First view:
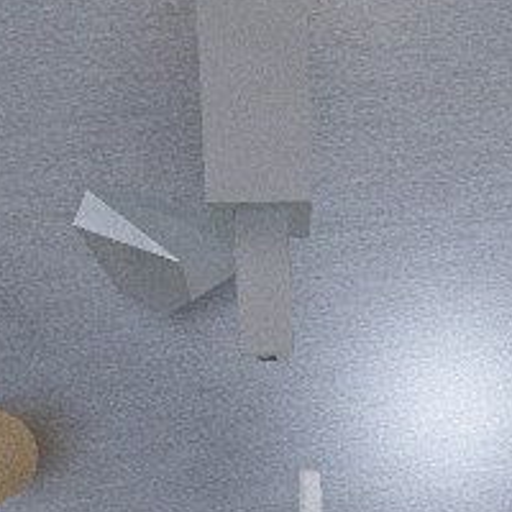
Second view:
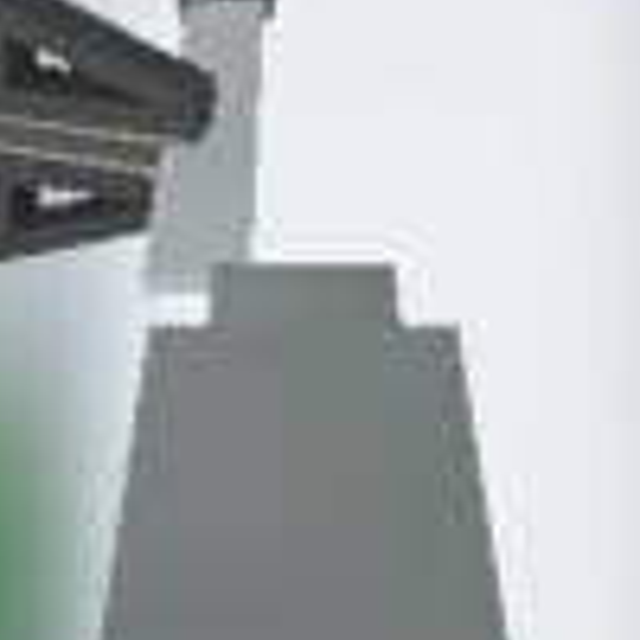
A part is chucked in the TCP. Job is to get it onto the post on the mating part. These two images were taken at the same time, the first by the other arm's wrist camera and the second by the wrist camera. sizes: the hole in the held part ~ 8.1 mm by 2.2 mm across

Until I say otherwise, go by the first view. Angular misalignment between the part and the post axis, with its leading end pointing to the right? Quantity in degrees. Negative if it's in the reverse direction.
+0.7

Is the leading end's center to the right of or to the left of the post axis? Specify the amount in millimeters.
4.2 mm left

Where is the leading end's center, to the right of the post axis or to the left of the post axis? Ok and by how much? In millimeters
4.2 mm left
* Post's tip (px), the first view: x=309, y=472

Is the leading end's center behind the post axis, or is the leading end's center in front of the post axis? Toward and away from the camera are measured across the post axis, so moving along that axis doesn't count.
Behind
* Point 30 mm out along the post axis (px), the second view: x=173, y=502
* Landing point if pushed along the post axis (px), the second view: x=303, y=226
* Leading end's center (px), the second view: x=304, y=301
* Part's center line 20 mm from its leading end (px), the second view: x=304, y=450
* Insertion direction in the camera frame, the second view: [-0.04, -0.43, 0.90]

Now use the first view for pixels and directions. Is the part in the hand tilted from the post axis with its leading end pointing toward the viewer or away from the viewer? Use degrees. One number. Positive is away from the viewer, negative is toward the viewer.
+0.1
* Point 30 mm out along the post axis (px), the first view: x=303, y=172
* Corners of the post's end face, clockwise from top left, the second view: x=141, y=276, x=249, y=269, x=251, y=289, x=143, y=297

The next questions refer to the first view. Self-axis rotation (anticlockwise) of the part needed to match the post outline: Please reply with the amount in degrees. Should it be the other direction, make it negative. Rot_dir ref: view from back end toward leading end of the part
+4.0
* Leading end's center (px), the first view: x=267, y=359
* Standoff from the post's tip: 12.2 mm
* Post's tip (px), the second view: x=196, y=283
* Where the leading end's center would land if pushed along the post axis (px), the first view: x=270, y=468
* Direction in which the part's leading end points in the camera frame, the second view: [-0.04, -0.42, 0.91]
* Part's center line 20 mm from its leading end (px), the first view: x=260, y=170

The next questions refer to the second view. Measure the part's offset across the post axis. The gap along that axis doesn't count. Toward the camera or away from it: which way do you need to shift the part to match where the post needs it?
Away
